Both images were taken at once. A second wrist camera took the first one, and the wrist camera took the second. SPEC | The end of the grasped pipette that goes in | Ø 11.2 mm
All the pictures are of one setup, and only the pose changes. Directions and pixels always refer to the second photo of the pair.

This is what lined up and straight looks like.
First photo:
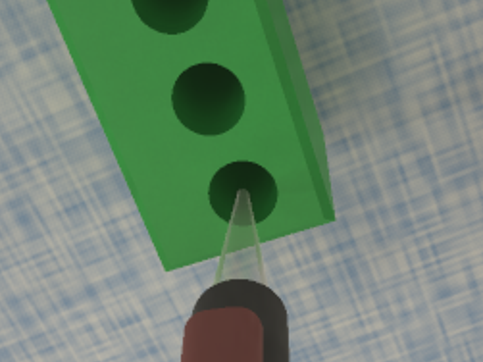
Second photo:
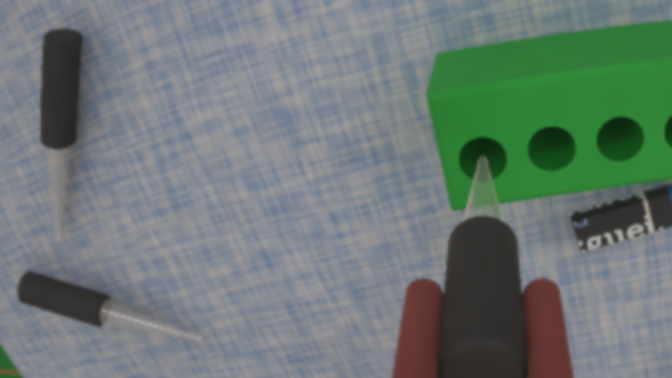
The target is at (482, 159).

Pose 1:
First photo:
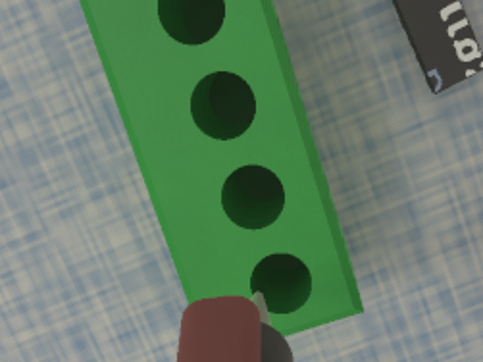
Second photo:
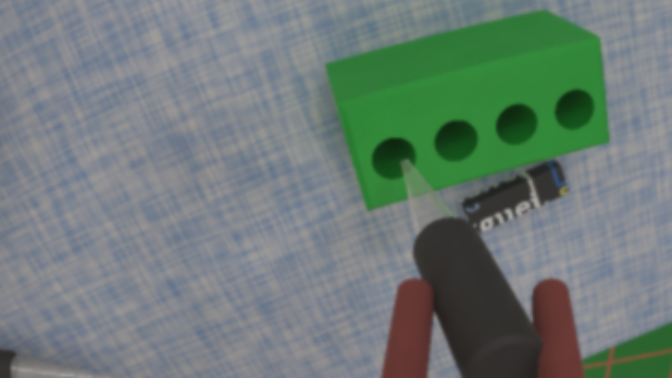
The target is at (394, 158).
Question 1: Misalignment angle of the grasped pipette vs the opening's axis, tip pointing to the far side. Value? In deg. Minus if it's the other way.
0

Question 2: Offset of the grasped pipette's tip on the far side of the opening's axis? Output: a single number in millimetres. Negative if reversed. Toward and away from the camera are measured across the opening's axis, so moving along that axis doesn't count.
-4

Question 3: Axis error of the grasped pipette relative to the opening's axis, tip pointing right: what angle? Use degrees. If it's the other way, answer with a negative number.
0

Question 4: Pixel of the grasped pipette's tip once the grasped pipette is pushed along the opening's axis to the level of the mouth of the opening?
(396, 144)

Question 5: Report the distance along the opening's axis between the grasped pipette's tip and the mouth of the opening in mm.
14 mm

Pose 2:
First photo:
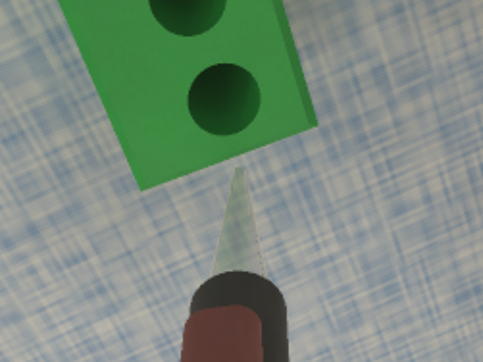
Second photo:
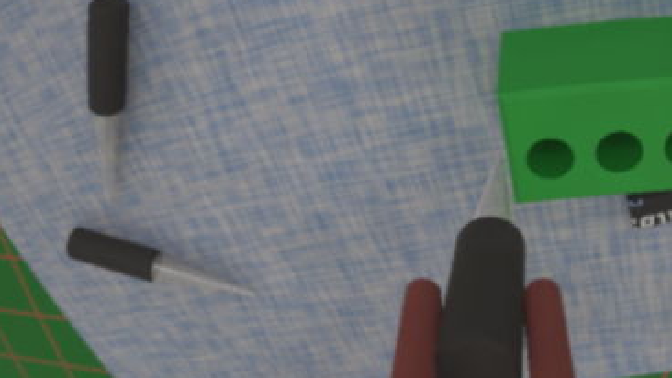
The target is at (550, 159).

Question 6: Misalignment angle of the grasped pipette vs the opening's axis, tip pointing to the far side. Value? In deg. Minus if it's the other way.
9

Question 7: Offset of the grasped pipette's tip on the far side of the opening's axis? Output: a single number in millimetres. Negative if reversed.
0

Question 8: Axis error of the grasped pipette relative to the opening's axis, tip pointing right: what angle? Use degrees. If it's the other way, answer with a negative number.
0

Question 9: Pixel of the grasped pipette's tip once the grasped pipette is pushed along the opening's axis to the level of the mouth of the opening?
(499, 159)

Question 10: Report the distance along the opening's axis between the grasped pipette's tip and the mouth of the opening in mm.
1 mm
